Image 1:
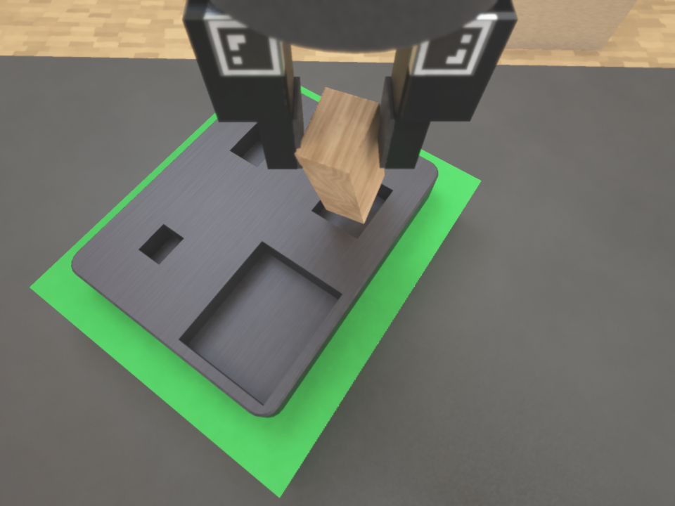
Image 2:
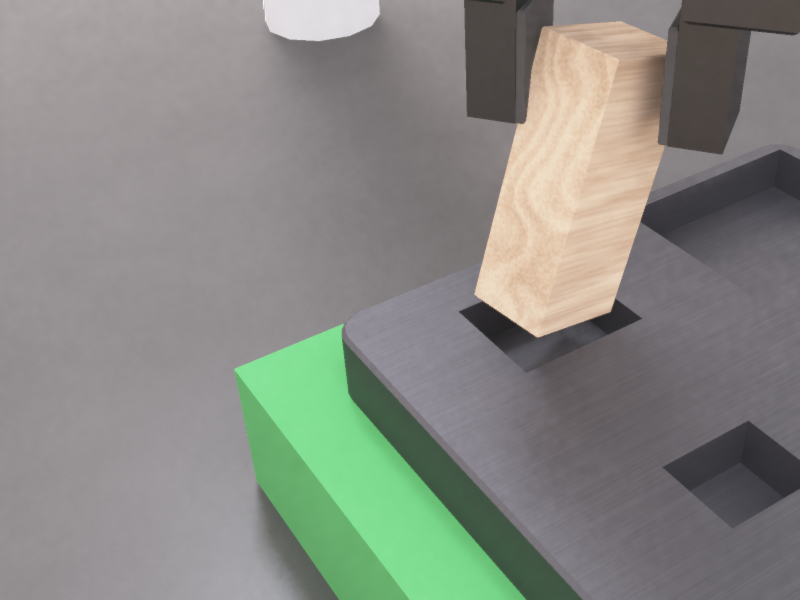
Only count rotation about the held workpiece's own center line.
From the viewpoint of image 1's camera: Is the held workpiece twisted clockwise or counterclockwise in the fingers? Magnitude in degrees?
23.9° clockwise

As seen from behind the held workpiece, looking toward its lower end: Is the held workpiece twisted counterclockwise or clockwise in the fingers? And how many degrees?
23.9° clockwise

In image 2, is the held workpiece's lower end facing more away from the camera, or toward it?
away

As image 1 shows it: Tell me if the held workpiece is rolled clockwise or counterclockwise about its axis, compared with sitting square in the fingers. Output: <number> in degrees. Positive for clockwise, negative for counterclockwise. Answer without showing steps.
23.9

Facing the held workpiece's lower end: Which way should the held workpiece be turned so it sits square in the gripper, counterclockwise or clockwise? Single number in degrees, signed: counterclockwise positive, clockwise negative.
-23.9
